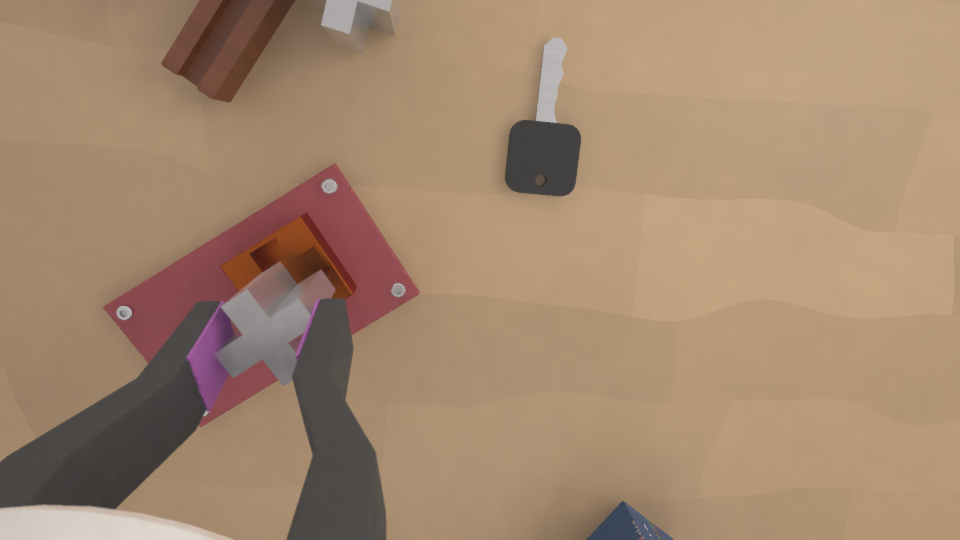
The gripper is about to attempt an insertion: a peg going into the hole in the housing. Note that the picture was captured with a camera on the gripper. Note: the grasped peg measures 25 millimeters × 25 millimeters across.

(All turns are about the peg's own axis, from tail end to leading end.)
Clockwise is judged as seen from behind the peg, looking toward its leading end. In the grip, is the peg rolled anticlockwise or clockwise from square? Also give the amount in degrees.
anticlockwise, 31.0 degrees

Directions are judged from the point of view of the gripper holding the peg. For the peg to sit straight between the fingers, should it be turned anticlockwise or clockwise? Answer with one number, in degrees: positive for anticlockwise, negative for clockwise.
-31.0

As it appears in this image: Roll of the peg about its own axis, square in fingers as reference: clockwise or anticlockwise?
anticlockwise
